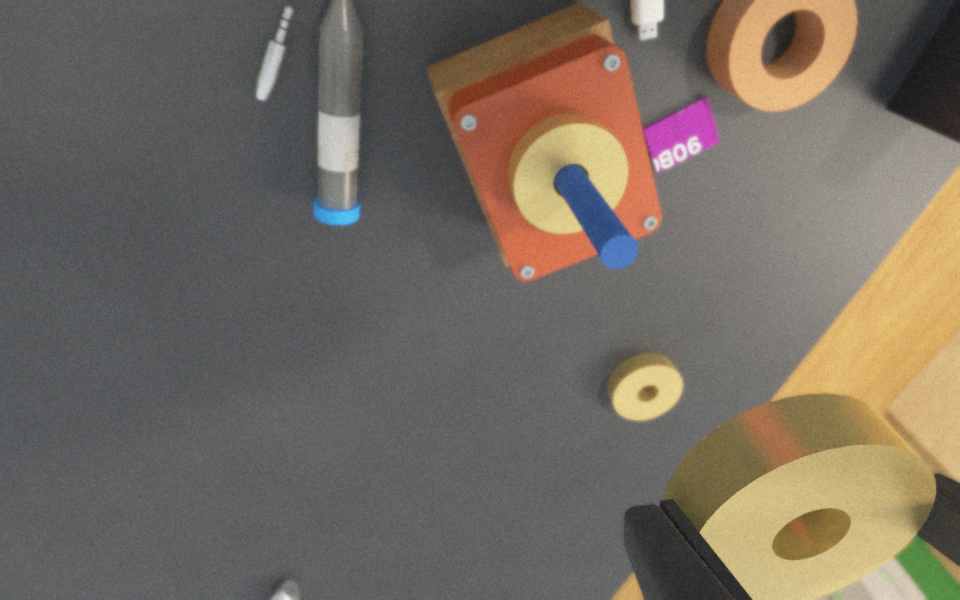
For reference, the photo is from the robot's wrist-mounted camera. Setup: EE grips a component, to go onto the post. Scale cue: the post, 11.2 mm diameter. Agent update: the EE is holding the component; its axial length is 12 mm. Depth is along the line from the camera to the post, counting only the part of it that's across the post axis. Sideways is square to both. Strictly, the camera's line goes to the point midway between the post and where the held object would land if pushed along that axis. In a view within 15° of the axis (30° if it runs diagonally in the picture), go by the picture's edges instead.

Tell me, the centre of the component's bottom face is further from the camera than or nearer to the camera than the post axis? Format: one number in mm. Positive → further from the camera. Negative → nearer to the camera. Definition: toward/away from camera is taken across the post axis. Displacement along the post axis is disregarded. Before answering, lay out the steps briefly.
Leading end at [774, 479], post at [619, 252]
Gap along the axis ≈ 86.2 mm
Pushed straight on, it lands at [618, 250]
Its miss has a component of 2.5 px nearer to the camera
Scale that way ≈ 2.79 px/mm
Offset = 2.5 / 2.79 = 0.9 mm
So: -0.9

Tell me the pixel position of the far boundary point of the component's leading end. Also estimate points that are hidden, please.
[809, 531]

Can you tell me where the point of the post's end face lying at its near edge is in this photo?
[610, 239]

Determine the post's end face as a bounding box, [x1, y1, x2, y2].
[601, 235, 638, 268]

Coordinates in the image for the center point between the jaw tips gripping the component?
[784, 506]

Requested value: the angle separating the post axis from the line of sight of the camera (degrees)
36 deg

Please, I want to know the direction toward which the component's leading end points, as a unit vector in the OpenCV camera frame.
[-0.14, -0.55, 0.82]

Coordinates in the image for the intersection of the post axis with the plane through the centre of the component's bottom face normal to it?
[776, 482]

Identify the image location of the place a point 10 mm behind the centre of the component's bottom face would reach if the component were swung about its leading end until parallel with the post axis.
[806, 525]
